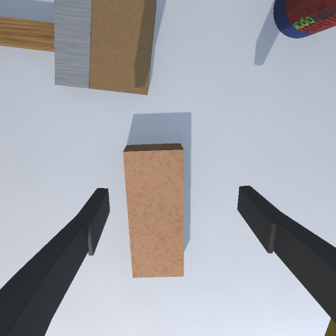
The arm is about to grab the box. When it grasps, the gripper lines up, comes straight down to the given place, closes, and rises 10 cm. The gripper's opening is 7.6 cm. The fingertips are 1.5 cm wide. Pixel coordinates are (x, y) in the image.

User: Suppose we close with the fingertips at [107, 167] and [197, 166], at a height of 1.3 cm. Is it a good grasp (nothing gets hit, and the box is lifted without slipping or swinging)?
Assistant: Yes
